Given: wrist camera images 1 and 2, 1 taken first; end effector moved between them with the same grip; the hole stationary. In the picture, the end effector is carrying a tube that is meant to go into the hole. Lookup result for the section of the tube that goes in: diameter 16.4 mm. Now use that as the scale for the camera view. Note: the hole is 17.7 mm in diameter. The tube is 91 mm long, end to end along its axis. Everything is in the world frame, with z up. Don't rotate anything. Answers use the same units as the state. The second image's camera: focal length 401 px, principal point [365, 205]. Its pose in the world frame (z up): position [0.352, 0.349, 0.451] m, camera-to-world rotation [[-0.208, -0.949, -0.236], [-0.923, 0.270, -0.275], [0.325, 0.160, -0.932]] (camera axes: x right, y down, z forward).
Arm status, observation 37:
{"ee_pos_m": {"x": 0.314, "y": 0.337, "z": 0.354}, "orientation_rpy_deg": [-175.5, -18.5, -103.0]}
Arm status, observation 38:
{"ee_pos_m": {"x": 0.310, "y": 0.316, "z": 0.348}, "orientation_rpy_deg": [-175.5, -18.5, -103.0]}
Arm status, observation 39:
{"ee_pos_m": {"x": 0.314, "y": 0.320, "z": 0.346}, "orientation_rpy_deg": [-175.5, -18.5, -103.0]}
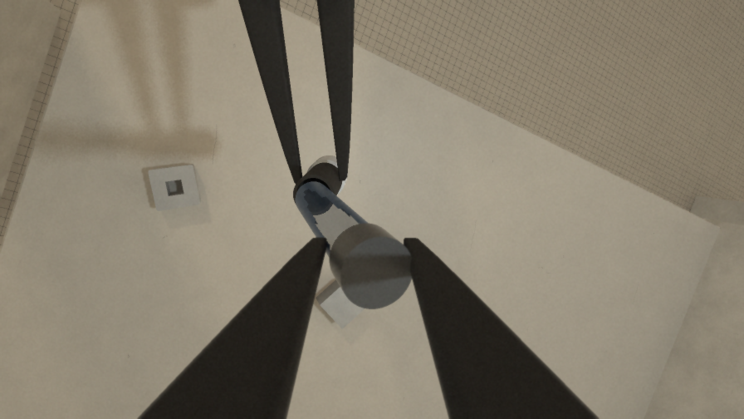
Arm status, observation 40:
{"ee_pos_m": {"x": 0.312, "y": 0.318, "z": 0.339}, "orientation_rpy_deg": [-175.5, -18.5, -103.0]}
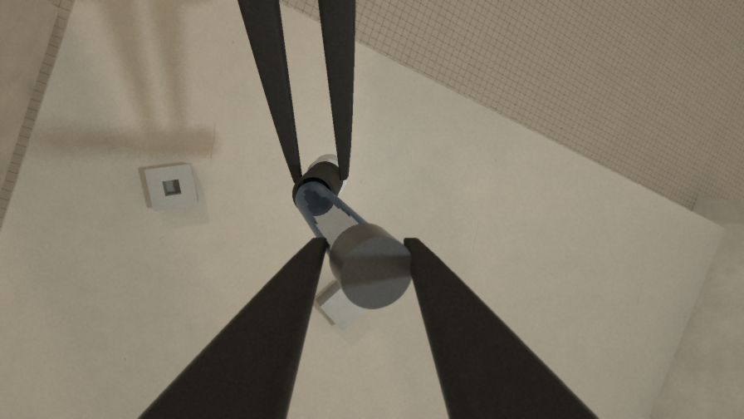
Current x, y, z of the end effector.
{"x": 0.312, "y": 0.318, "z": 0.339}
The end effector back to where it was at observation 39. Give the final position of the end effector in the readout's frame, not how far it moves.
{"x": 0.314, "y": 0.320, "z": 0.346}
